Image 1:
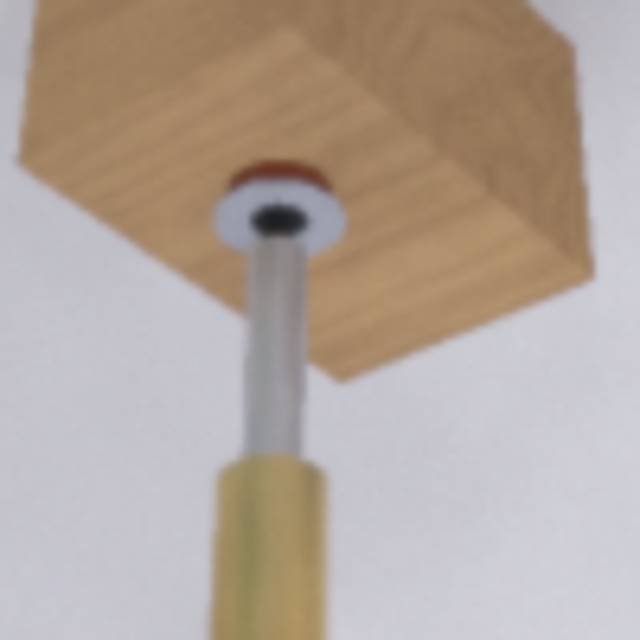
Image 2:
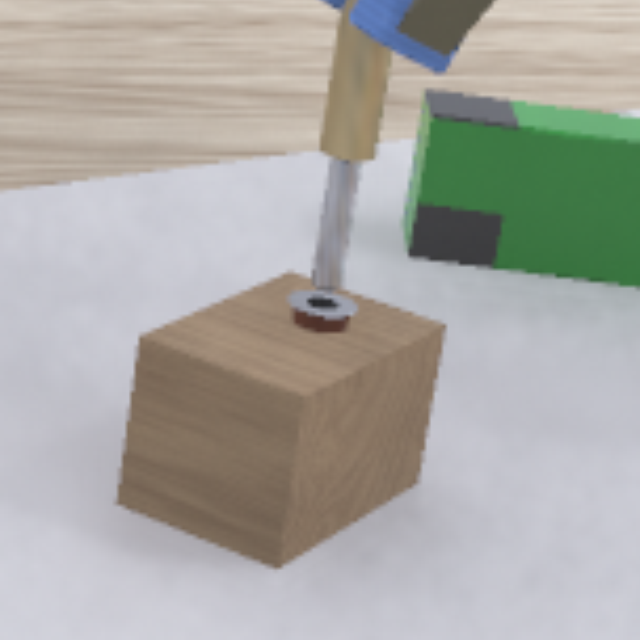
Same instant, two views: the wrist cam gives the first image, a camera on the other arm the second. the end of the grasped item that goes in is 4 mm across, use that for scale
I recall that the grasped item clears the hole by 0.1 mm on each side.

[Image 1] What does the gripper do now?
It's lined up and straight, so slide it straight in.
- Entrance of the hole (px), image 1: (279, 220)
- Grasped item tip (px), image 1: (278, 246)
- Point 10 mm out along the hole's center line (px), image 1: (276, 344)
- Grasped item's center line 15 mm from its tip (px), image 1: (273, 440)
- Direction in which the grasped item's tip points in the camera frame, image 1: [0.00, -0.79, 0.62]
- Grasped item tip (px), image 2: (325, 287)
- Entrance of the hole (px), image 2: (322, 303)
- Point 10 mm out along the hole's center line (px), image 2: (334, 229)
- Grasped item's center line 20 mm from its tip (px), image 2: (349, 136)
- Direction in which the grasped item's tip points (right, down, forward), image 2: [-0.14, 0.94, 0.29]
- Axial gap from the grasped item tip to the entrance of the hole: 2 mm
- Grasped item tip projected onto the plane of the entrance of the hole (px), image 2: (323, 303)
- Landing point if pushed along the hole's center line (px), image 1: (278, 220)
